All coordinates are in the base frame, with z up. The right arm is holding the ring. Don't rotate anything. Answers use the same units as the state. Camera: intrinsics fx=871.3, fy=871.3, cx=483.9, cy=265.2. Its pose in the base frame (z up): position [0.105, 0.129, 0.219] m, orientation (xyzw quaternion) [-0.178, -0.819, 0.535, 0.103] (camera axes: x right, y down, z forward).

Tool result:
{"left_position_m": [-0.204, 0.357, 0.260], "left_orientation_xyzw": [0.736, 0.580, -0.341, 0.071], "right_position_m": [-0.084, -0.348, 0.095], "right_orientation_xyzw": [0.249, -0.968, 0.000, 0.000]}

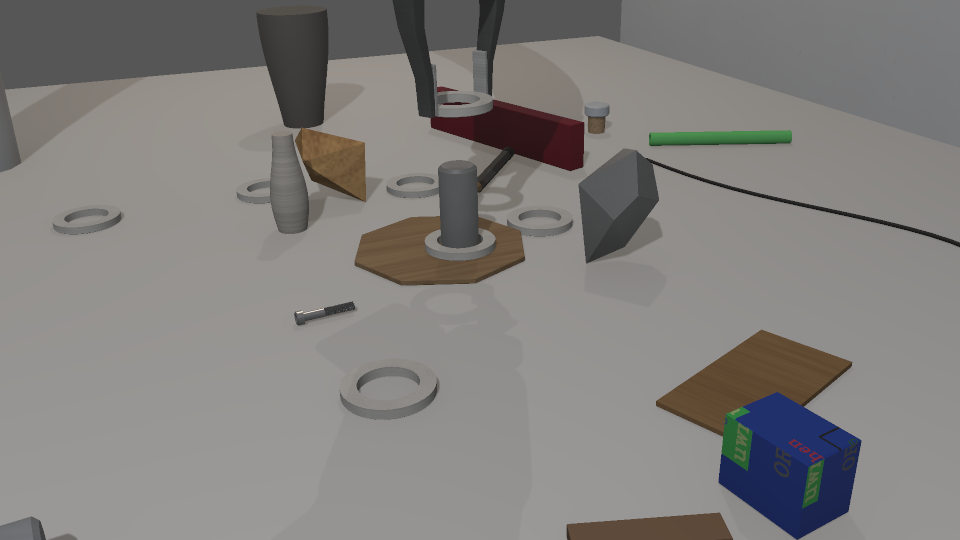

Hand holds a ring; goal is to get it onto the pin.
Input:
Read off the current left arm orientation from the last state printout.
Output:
[0.736, 0.580, -0.341, 0.071]

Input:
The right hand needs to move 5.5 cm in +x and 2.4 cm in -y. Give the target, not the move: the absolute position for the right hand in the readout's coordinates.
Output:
[-0.029, -0.372, 0.095]
